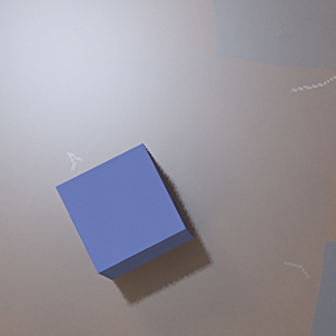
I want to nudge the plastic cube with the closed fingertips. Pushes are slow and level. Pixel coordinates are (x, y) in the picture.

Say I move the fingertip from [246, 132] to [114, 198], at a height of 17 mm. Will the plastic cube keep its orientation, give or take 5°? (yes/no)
no

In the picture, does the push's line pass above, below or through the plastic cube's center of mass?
Above it

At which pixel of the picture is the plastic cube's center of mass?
[127, 213]
